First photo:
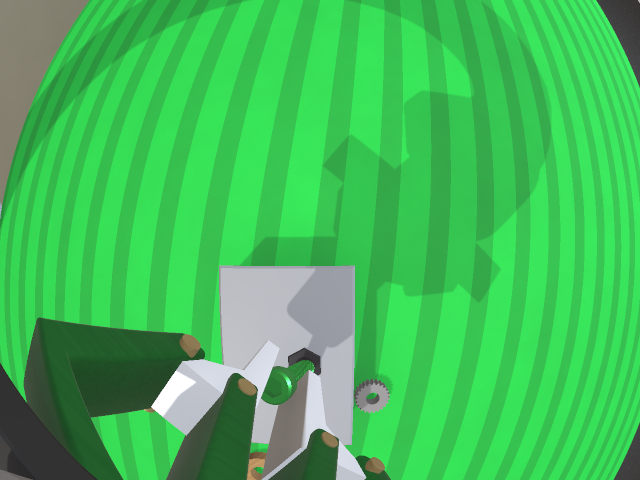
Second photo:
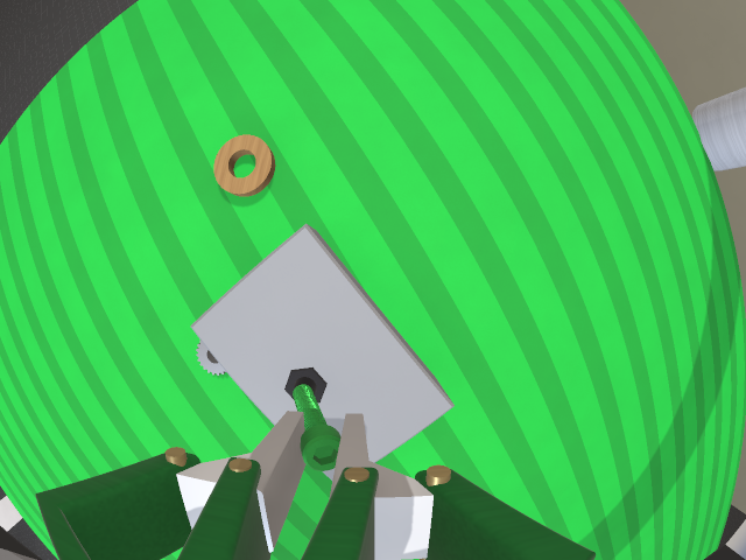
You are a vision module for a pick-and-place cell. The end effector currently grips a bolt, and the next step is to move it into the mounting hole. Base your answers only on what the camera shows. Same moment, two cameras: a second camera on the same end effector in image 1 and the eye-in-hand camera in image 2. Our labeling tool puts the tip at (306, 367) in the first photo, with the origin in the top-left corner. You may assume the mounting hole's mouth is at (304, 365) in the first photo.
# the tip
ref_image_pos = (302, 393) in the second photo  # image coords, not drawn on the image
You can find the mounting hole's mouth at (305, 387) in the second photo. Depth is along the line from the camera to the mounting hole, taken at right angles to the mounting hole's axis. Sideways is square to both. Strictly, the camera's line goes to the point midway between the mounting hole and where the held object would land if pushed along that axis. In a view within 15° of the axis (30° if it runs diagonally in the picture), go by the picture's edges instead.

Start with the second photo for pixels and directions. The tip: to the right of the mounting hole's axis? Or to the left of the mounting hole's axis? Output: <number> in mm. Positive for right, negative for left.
-0.2
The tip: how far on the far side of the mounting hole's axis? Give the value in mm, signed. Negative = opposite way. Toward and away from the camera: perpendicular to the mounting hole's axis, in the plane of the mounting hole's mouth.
1.1
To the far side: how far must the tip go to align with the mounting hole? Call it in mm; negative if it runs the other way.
-1.1
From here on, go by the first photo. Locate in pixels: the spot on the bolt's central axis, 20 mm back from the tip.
(293, 375)
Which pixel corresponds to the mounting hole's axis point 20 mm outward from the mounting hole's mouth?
(301, 382)
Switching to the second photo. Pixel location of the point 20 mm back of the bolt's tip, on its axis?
(311, 417)
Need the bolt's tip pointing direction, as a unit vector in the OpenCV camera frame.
[-0.33, -0.09, 0.94]
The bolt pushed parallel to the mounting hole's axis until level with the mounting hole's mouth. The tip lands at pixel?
(303, 389)
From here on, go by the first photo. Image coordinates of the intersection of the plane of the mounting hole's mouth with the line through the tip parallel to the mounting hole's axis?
(306, 365)
